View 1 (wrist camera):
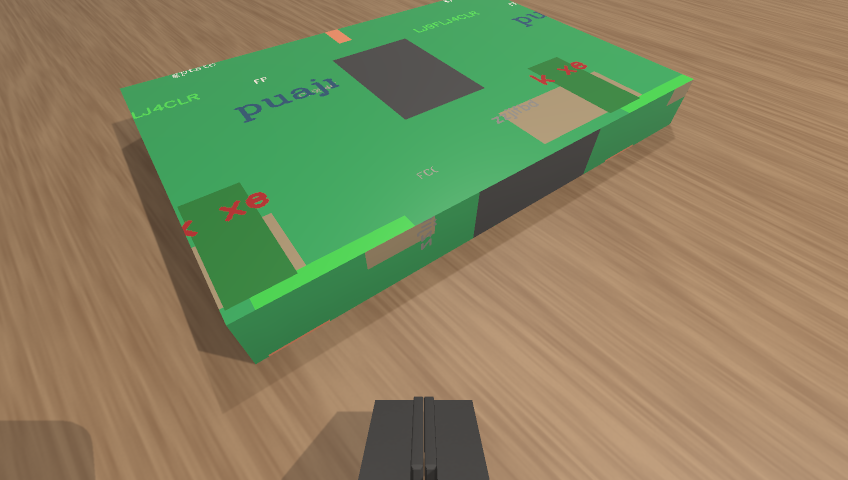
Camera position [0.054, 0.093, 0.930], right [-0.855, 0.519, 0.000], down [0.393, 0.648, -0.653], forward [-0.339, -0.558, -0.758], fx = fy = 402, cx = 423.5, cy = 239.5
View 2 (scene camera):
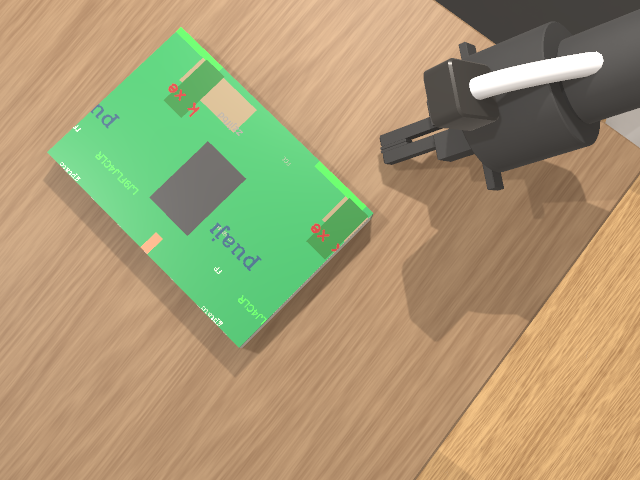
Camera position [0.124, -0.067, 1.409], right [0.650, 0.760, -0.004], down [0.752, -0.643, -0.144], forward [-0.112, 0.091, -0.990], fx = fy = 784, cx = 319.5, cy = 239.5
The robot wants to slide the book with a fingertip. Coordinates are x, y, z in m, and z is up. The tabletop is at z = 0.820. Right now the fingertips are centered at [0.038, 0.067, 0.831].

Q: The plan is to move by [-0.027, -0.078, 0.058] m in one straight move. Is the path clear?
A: Yes
